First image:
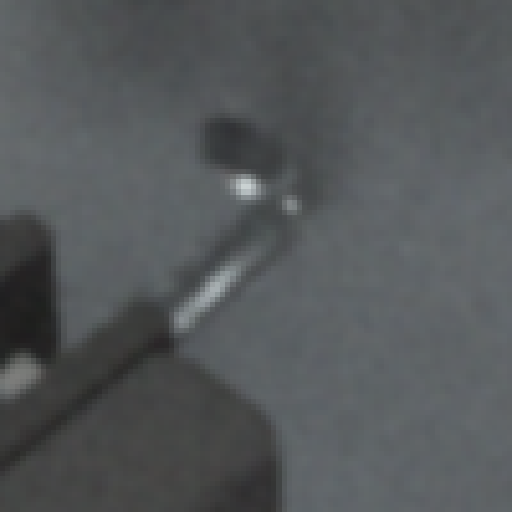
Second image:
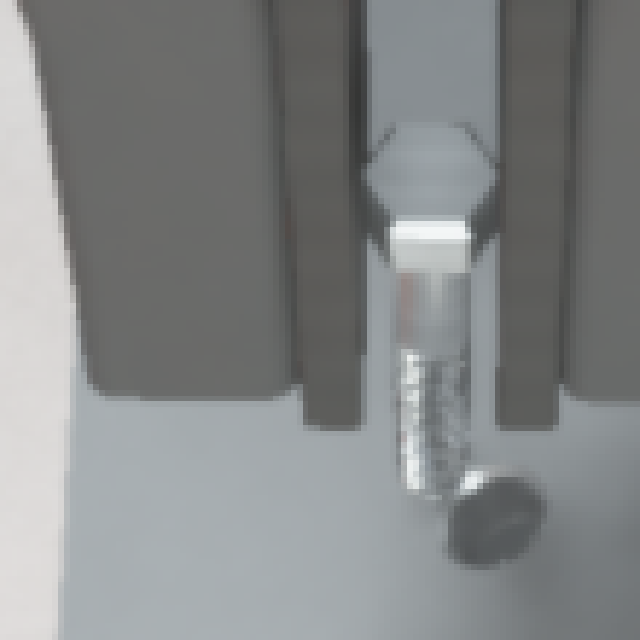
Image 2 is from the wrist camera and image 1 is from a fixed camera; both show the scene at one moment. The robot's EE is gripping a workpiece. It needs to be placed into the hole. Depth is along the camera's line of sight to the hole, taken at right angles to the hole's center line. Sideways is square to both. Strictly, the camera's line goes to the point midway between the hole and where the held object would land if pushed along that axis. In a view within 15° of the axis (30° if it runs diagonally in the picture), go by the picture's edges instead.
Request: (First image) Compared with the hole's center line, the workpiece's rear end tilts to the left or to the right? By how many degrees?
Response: Left, 20°
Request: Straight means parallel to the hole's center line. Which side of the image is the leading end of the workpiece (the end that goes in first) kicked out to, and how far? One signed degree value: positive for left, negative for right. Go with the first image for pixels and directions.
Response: -20°
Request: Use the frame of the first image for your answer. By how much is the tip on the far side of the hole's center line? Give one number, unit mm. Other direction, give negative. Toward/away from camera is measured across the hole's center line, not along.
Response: 1.5
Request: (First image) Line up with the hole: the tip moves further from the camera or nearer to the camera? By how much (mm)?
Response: Nearer, 1.5 mm
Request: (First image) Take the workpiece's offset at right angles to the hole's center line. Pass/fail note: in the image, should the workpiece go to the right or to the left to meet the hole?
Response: To the left
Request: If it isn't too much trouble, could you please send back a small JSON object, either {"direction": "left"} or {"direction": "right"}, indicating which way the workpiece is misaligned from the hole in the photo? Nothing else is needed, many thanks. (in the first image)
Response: {"direction": "right"}
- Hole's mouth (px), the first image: (243, 155)
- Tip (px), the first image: (287, 217)
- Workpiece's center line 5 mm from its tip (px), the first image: (205, 283)
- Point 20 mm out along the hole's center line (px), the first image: (49, 499)
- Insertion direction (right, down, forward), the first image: [0.36, -0.74, 0.57]
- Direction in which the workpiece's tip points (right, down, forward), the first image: [0.67, -0.58, 0.47]
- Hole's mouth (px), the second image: (491, 516)
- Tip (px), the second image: (433, 467)
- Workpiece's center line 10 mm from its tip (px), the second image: (431, 299)
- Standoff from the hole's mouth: 0.6 mm
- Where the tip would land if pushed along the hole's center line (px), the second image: (439, 477)
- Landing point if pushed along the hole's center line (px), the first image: (293, 207)
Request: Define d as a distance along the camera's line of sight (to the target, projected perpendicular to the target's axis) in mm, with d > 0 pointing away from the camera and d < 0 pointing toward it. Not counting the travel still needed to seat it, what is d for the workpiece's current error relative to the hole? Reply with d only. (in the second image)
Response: 3.1
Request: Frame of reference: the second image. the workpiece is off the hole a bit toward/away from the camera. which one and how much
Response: away, 3.1 mm
